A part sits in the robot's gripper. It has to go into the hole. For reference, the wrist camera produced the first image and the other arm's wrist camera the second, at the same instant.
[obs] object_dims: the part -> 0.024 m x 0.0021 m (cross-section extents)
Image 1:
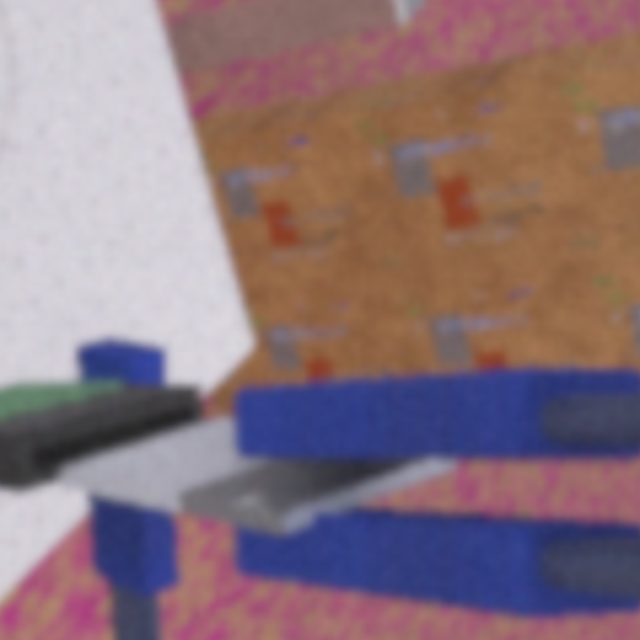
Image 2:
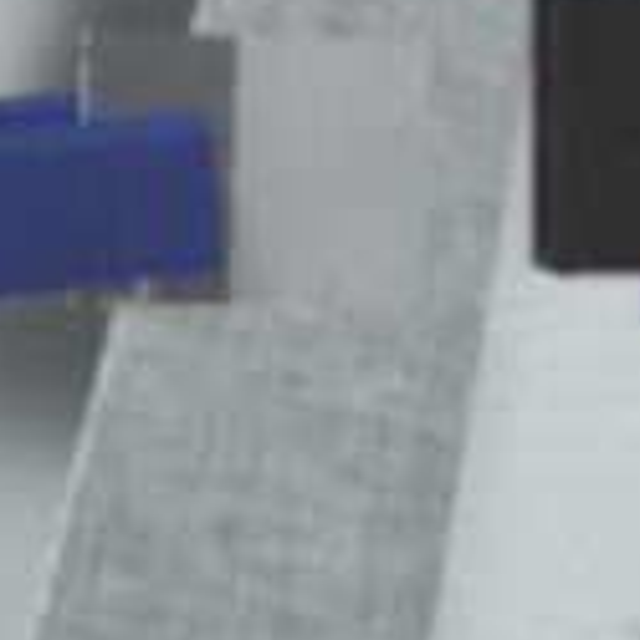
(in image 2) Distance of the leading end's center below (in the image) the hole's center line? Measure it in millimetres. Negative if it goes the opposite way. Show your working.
Leading end at [426, 172], hole at [541, 122]
Gap along the axis ≈ 11.5 mm
Pushed straight in, it lands at [541, 170]
Its miss has a component of 48.4 px toward the bottom of the picture
Scale that way ≈ 10.41 px/mm
Offset = 48.4 / 10.41 = 4.6 mm
So: 4.6
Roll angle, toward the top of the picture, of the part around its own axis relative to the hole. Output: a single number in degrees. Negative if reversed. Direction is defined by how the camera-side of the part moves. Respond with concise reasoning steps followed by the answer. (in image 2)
Across its leading end, its midline runs from [422, 300] to [429, 45]
Matched to the hole, that would run from [422, 299] to [430, 45]
So it's rolled about 1° toward the top of the picture
So: 1
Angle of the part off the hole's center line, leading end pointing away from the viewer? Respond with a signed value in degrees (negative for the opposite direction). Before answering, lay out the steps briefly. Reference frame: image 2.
If it were straight, the part would be seen about 72° from end-on
It's seen about 68° from end-on
Its back end leans 72 - 68 = 4° toward the viewer, so its leading end points away from the viewer
So: 4
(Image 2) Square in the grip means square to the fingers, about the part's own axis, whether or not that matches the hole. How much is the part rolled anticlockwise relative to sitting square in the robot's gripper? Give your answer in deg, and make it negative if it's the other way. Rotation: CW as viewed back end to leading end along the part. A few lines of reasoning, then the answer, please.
Across its leading end, its midline runs from [422, 300] to [429, 45]
Square in the fingers, that would run from [411, 291] to [441, 47]
So it's rolled about 14° anticlockwise
So: 14
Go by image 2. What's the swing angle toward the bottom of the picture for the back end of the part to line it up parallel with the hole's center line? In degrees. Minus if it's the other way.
2
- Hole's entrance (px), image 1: [115, 437]
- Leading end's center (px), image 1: [145, 450]
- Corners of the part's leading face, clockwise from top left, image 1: [60, 468], [222, 417], [224, 434], [62, 486]
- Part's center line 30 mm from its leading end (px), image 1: [357, 486]
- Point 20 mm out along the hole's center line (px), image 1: [227, 445]
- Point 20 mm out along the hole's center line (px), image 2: [338, 123]
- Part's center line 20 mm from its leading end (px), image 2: [216, 169]
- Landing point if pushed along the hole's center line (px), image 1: [85, 445]
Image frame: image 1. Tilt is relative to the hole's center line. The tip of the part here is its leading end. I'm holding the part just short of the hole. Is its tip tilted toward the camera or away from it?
Toward the camera.
